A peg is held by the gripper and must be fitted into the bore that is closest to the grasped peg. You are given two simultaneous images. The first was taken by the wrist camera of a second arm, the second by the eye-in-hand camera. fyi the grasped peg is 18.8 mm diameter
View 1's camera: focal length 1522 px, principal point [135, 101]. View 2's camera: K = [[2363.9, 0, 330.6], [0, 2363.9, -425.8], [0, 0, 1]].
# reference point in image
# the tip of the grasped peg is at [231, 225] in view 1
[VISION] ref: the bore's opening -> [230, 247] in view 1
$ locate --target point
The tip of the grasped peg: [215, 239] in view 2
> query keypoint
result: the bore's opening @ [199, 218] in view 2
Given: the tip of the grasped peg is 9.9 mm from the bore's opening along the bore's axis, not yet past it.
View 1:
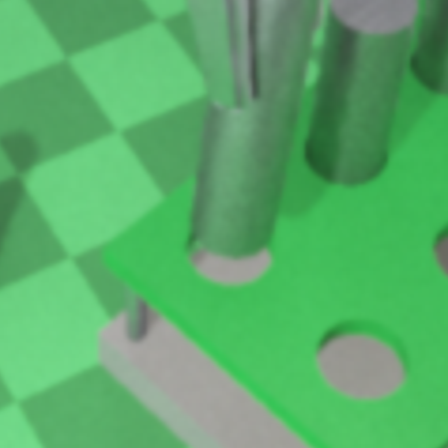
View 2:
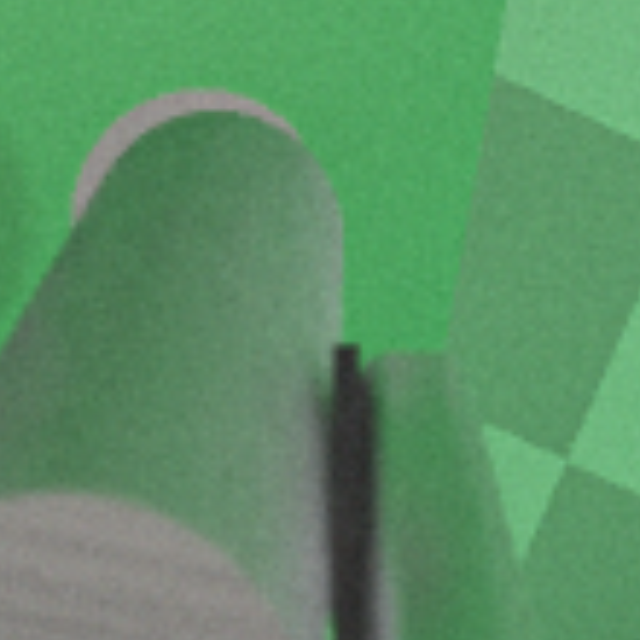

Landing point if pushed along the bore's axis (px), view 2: [210, 213]

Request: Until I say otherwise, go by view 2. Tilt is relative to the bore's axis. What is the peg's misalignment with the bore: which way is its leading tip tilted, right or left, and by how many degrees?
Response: Right, 6 degrees

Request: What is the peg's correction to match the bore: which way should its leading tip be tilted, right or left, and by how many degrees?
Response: Left, 6 degrees

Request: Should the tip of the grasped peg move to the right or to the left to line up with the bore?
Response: Left

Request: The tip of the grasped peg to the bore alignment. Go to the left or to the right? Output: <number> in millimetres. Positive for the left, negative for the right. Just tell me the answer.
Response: 0.9
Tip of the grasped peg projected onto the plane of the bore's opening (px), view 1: [229, 250]
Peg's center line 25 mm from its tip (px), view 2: [190, 322]
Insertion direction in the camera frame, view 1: [-0.01, 0.64, 0.77]
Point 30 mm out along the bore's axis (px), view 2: [216, 309]
